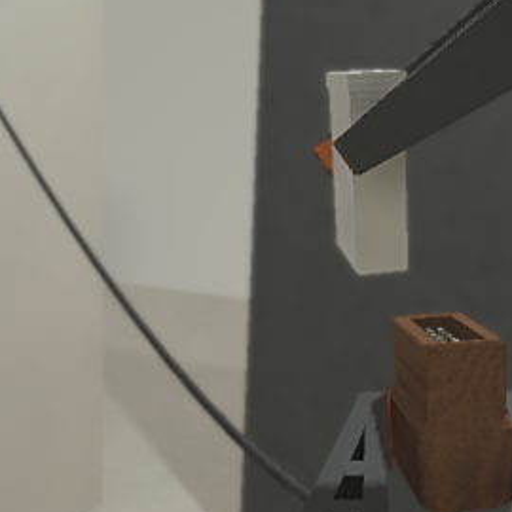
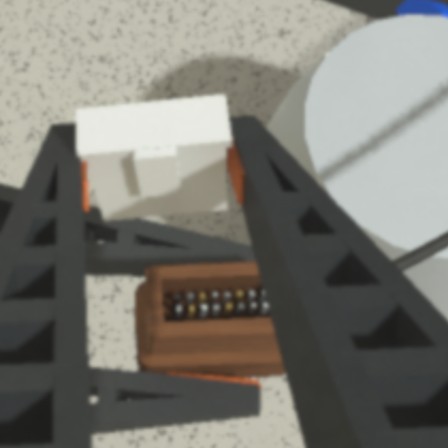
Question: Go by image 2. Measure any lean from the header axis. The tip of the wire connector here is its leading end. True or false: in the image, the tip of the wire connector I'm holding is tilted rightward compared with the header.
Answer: True

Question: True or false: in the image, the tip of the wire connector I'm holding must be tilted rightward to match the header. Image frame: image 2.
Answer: False

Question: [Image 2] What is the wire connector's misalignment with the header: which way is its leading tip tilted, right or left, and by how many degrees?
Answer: Right, 6 degrees

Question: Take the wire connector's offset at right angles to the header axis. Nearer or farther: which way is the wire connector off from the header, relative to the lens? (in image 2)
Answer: Farther

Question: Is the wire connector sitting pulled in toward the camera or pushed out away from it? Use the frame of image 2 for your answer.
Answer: Pushed out away from the camera, 9.4 mm.

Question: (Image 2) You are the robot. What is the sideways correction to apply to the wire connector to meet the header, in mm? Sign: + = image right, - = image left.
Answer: +12.2 mm

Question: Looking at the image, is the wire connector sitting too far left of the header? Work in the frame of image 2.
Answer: Yes
